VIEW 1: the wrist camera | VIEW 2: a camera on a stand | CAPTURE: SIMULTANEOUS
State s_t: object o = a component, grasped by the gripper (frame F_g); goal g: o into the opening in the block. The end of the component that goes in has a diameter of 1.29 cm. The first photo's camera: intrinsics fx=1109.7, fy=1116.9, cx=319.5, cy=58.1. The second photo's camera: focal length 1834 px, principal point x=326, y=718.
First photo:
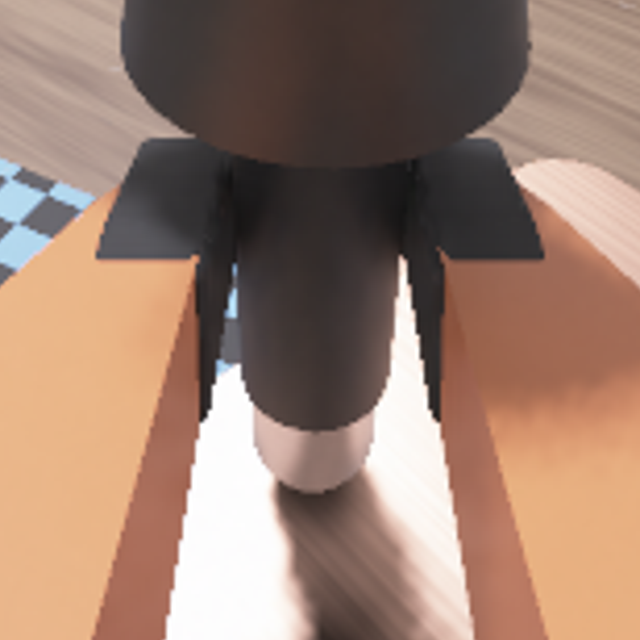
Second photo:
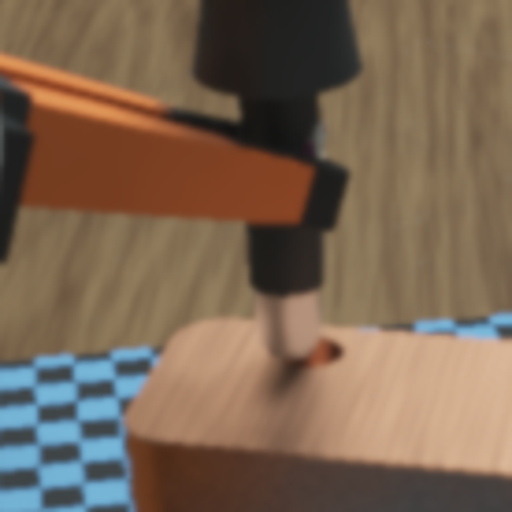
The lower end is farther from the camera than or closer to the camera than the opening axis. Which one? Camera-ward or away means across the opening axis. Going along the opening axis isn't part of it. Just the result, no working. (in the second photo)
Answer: closer
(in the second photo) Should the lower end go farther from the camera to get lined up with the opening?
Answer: yes
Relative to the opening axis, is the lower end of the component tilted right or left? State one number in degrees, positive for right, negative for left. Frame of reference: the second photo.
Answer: 0
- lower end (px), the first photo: x=312, y=450
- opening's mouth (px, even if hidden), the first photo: x=311, y=421
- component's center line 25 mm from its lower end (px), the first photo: x=317, y=297
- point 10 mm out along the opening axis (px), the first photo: x=313, y=366
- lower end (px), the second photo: x=290, y=348
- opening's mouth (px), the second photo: x=311, y=351
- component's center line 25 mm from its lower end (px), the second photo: x=284, y=231
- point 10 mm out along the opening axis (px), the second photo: x=310, y=306
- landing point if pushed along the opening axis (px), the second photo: x=290, y=359
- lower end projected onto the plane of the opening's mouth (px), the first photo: x=312, y=463
